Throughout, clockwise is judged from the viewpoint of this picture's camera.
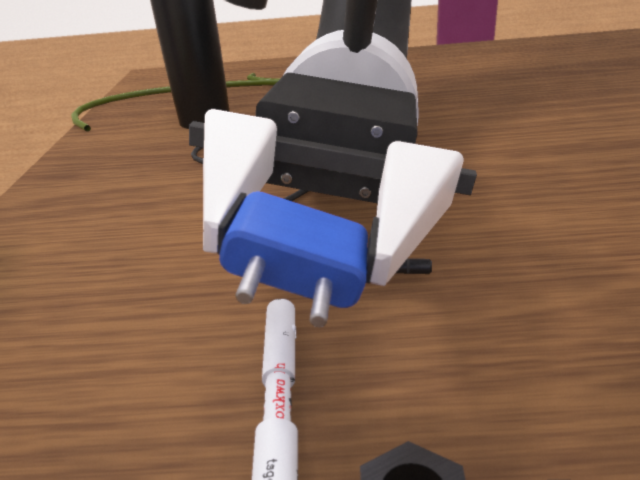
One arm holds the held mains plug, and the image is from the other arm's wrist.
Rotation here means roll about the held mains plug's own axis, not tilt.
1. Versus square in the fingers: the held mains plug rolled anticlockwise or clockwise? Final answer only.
Clockwise

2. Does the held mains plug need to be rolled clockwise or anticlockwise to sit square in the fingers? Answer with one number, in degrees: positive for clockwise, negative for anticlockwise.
-10
